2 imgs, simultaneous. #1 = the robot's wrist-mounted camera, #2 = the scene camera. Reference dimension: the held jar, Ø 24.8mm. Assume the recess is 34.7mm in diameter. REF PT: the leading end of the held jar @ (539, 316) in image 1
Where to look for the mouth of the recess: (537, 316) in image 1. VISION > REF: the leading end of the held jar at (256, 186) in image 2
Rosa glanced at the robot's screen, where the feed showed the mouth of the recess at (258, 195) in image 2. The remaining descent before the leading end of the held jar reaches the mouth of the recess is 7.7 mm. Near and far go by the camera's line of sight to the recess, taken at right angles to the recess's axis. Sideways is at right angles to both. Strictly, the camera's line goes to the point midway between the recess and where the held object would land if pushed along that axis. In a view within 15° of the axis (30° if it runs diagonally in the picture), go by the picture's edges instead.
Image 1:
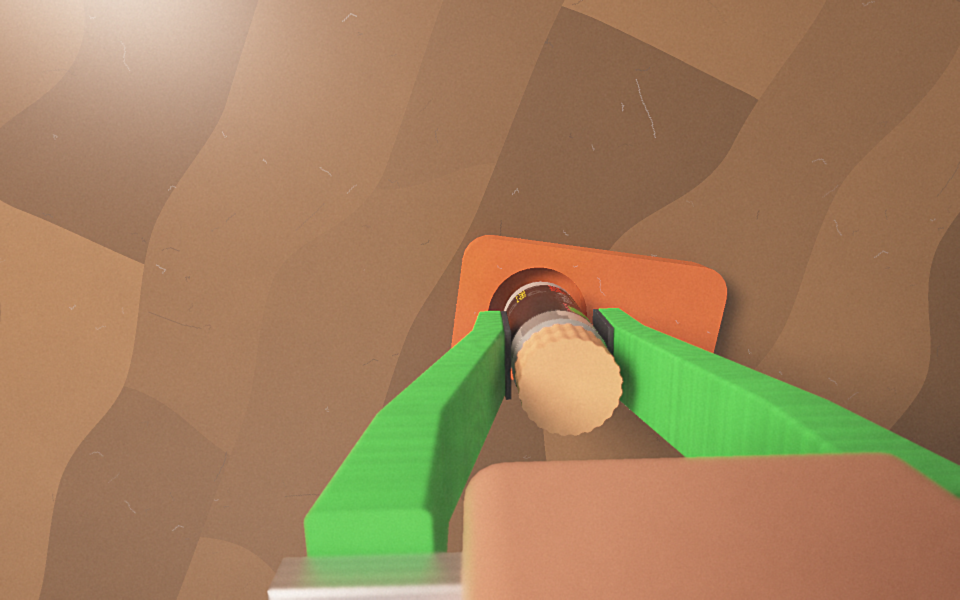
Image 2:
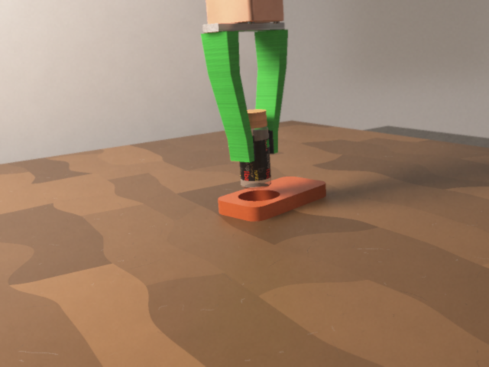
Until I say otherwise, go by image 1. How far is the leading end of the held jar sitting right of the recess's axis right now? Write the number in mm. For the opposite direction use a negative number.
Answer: 0.7
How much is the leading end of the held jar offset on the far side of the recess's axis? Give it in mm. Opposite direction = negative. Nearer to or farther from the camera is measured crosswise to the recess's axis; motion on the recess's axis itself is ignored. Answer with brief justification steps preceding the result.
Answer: Image 1: leading end at (539, 316), recess at (537, 316)
Image 2: leading end at (256, 186), recess at (258, 195)
Let g be the gap along the axis, d the offset away from image 1's camera, and s the offset to the right in image 1
s ≈ 0.7 mm
In image 1 it looks 0.5 mm out along the axis: 0.29 g + 0.96 d - 0.01 s = 0.5
In image 2 it looks 7.7 mm out along the axis: 0.96 g - 0.06 d + 0.26 s = 7.7
Solving: g = 7.7 mm, d = -1.8 mm
Answer: -1.8
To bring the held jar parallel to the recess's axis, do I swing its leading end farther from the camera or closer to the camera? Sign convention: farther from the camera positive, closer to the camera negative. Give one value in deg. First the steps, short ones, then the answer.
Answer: If it were straight, the held jar would be seen about 17° from end-on
It's seen about 17° from end-on
Its rear end leans 17 - 17 = 0°
Answer: 0
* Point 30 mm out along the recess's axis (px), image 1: (548, 343)
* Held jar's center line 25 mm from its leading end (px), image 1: (549, 339)
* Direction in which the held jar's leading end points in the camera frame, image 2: [0.07, 0.97, 0.24]
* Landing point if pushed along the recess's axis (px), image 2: (257, 195)
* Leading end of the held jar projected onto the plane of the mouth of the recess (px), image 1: (537, 310)
